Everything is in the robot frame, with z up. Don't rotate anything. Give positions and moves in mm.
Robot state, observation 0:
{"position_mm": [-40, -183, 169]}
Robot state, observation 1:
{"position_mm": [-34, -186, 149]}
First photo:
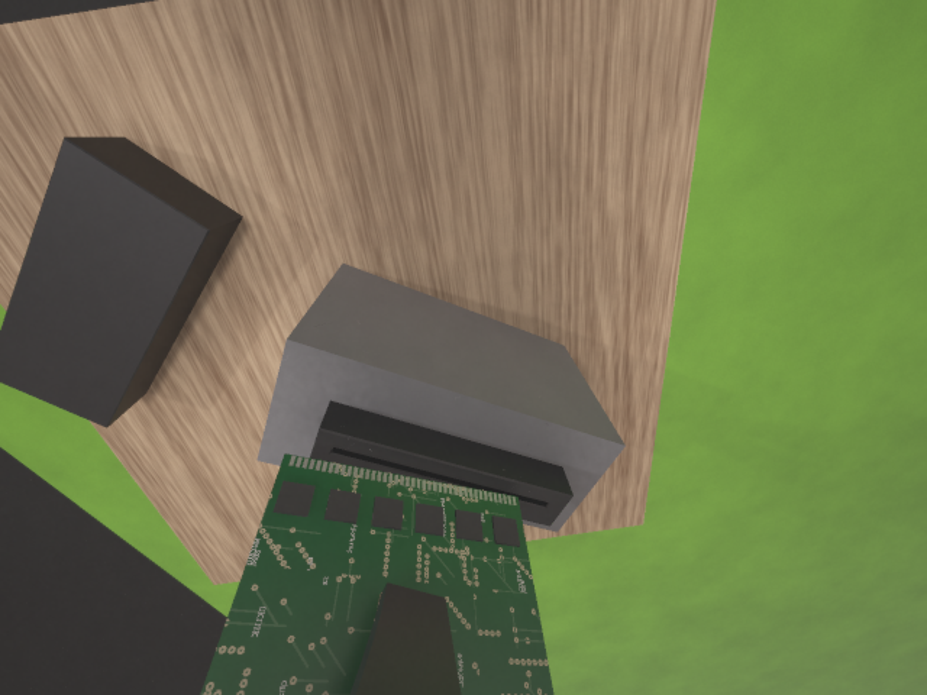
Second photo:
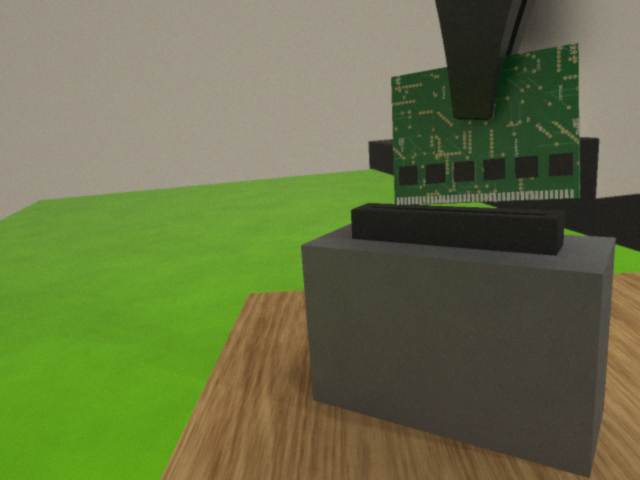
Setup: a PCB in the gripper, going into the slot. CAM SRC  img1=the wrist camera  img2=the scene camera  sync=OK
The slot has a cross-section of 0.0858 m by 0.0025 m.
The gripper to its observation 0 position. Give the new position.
[-40, -183, 169]
